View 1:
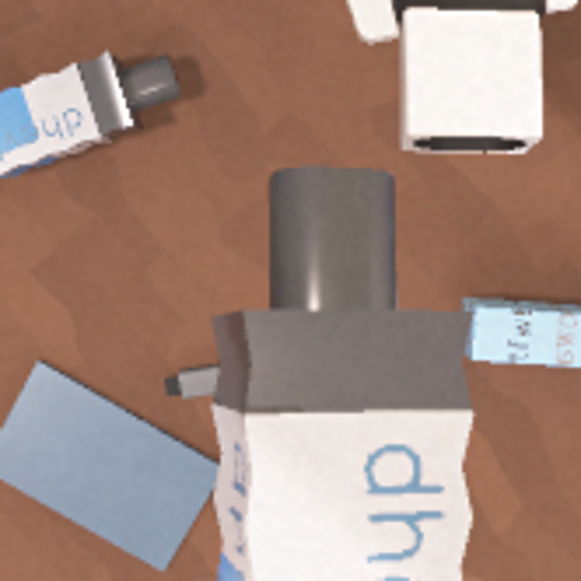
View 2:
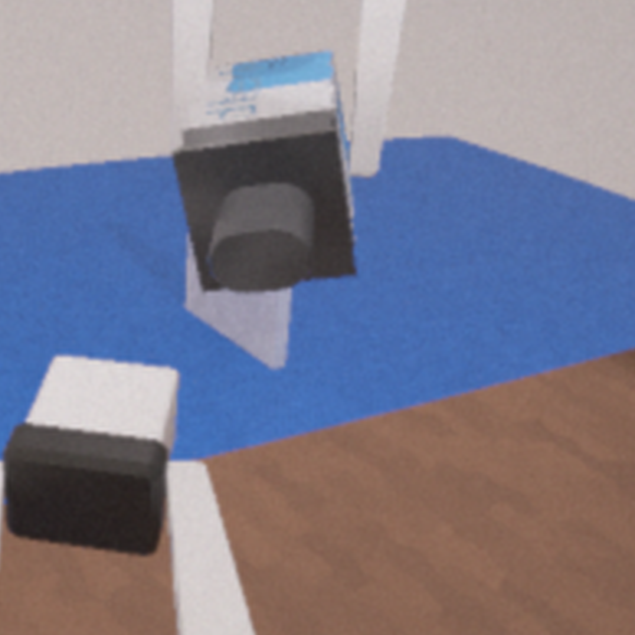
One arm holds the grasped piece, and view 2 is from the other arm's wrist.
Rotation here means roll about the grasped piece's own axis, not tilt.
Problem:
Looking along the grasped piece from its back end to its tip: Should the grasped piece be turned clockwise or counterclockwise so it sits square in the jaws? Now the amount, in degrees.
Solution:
14° counterclockwise
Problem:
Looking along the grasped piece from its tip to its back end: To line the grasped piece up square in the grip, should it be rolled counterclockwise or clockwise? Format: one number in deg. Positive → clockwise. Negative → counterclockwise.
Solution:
14
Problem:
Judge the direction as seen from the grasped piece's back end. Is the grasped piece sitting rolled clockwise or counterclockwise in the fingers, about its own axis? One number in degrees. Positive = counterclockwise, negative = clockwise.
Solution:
-14
